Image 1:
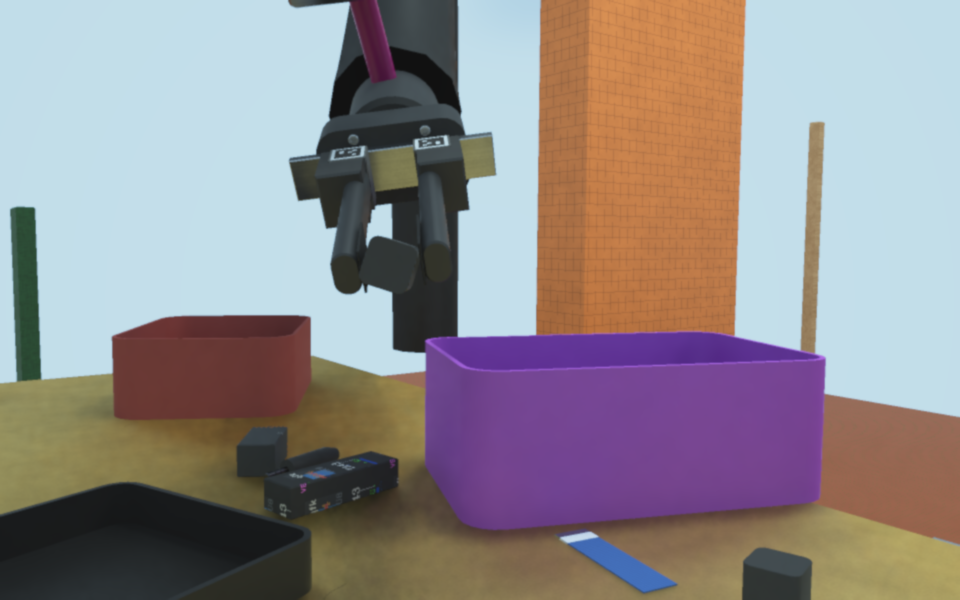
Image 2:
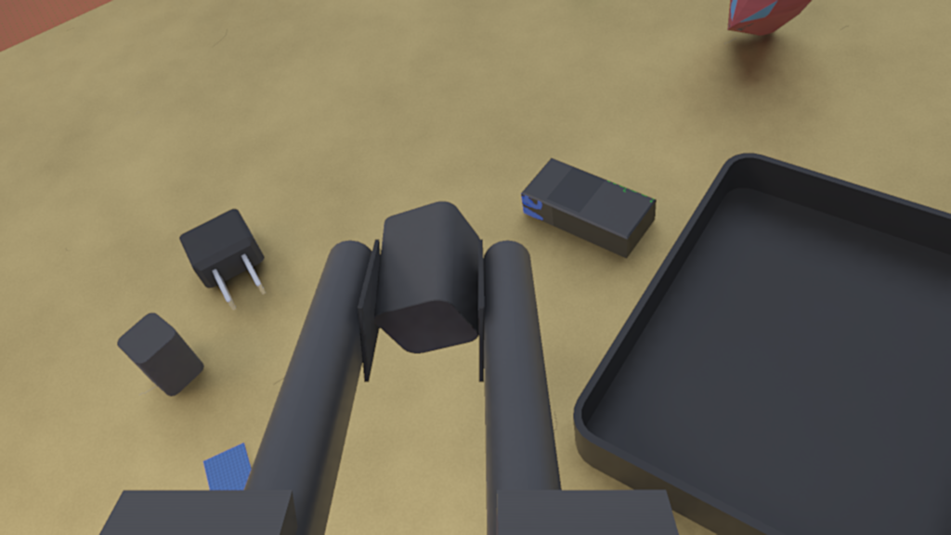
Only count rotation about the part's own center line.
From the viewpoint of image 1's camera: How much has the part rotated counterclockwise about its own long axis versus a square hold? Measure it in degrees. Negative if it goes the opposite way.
-25.5
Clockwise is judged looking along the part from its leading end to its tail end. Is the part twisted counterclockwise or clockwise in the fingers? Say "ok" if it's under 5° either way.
clockwise
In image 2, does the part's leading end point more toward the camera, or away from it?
away
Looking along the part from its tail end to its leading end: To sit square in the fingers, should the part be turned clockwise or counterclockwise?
clockwise
